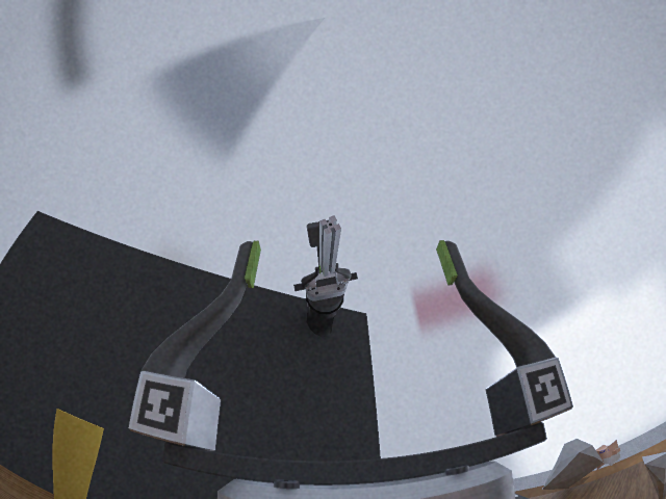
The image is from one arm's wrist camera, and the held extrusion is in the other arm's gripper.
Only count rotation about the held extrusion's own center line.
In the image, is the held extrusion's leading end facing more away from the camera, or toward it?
Toward

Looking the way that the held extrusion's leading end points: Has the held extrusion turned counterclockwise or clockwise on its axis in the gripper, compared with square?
Clockwise

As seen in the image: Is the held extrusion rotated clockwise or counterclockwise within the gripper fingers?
Counterclockwise

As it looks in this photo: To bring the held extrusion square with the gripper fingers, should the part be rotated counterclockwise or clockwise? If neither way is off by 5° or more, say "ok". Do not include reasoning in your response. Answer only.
Clockwise

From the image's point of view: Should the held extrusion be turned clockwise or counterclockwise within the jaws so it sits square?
Clockwise
